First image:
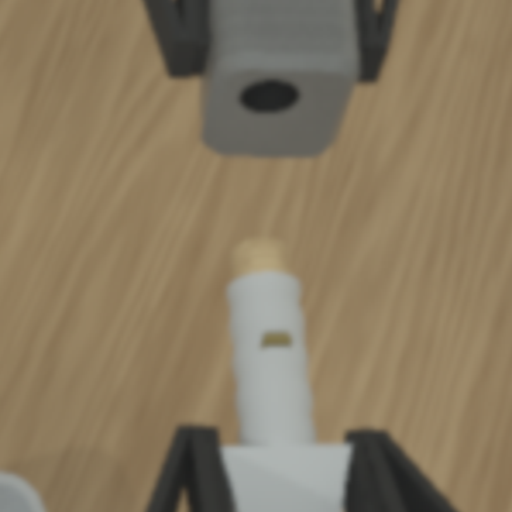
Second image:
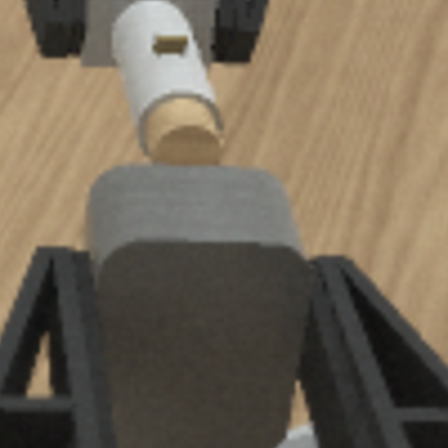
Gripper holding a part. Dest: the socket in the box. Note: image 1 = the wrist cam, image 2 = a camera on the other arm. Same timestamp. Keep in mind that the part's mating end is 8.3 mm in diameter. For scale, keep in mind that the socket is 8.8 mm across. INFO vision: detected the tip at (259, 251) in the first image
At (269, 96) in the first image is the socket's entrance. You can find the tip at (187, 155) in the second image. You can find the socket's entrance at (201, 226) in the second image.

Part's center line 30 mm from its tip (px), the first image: (278, 451)
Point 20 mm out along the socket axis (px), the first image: (276, 217)
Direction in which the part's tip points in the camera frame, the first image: [-0.03, -0.90, 0.44]
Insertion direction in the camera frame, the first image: [0.01, -0.90, 0.44]
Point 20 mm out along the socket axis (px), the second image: (179, 131)
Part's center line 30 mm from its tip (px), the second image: (150, 36)
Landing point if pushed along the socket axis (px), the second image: (213, 264)
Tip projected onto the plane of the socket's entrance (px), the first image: (252, 114)
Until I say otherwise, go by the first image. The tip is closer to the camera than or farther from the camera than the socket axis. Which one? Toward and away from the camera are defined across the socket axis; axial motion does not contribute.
Farther
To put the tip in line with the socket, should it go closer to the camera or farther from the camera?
Closer
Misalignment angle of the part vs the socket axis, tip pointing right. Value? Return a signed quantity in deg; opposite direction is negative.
-2.2
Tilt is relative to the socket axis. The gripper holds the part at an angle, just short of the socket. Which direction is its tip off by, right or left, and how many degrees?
Left, 2.2 degrees
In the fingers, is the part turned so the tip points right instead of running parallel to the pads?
No
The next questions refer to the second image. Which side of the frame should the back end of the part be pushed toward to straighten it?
Right
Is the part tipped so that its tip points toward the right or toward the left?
Its tip points toward the right.
